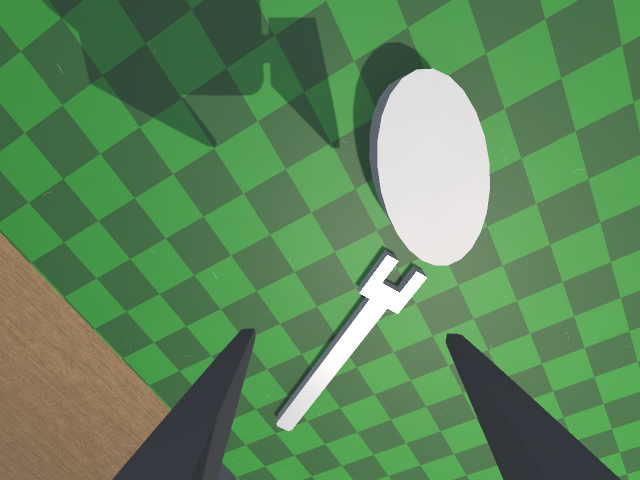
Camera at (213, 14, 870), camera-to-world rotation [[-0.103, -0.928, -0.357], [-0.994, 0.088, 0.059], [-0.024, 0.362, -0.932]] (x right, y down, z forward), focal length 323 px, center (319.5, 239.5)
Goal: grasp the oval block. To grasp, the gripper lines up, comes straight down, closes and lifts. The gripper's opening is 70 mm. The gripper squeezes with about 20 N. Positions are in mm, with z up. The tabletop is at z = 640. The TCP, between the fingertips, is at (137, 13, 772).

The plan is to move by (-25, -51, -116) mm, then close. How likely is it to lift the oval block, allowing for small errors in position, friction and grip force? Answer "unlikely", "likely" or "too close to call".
unlikely
